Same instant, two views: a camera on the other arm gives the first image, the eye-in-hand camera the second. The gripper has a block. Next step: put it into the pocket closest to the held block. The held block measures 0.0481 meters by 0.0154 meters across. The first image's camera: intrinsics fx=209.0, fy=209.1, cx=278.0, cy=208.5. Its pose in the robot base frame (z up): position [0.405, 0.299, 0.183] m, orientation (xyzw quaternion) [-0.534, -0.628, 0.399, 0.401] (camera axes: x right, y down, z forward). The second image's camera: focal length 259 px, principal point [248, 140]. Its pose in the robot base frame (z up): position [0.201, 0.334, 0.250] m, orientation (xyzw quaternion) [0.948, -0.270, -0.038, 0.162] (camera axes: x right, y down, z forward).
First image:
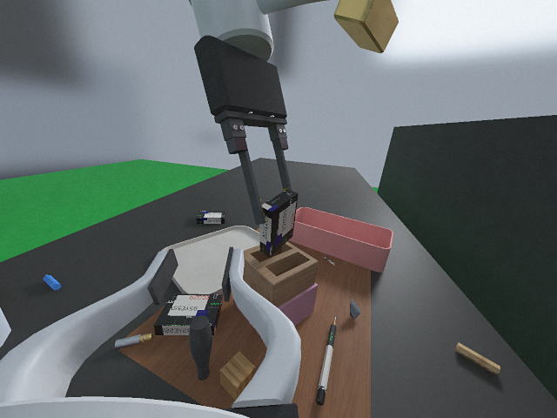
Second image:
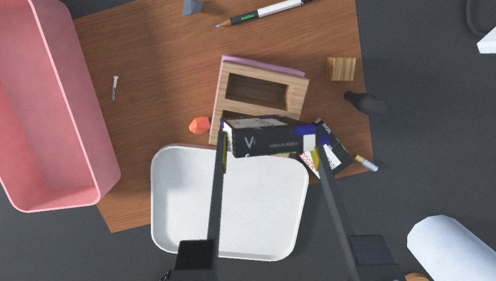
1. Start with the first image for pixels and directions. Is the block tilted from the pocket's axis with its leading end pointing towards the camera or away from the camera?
Away
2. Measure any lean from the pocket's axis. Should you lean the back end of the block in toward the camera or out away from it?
away
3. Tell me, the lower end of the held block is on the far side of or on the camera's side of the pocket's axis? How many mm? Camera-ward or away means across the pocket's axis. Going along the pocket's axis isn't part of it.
Camera's side, 1.9 mm
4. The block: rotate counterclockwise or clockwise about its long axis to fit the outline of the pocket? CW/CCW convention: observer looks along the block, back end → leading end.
Clockwise
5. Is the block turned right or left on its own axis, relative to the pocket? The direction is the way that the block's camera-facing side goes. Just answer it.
Right
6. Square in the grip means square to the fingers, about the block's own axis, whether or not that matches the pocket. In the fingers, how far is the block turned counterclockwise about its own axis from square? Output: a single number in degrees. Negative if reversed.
1
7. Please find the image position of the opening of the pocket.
[272, 251]
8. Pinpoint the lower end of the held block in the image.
[277, 243]
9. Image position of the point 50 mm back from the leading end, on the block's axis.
[279, 211]
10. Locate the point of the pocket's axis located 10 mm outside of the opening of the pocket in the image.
[272, 244]
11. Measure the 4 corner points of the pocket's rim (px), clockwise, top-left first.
[249, 253], [282, 241], [292, 248], [260, 262]
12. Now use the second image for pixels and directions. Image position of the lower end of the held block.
[250, 125]
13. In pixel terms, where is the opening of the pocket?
[251, 127]
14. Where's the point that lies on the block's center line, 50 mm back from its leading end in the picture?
[268, 136]
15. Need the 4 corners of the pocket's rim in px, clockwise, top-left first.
[222, 109], [285, 121], [279, 144], [218, 133]
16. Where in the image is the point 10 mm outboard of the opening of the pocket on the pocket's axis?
[251, 131]
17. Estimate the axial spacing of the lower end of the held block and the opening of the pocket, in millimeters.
12.8 mm
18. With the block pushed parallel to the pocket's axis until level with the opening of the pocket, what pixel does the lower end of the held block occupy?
[249, 121]
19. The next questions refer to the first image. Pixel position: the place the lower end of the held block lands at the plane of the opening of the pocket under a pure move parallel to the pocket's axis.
[276, 252]
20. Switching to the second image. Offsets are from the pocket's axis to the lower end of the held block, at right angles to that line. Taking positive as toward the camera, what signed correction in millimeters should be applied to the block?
-5.7 mm
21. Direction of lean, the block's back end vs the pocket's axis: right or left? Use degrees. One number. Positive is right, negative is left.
12
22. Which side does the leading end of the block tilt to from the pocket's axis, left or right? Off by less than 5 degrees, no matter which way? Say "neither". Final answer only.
Left
